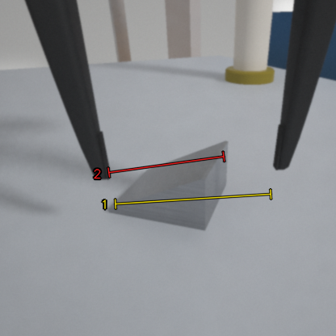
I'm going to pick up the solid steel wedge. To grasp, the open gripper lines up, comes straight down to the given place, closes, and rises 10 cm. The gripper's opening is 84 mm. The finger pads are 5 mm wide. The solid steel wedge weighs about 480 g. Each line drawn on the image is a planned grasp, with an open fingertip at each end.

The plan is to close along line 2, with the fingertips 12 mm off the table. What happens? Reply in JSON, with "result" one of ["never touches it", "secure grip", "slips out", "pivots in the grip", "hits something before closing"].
{"result": "slips out"}
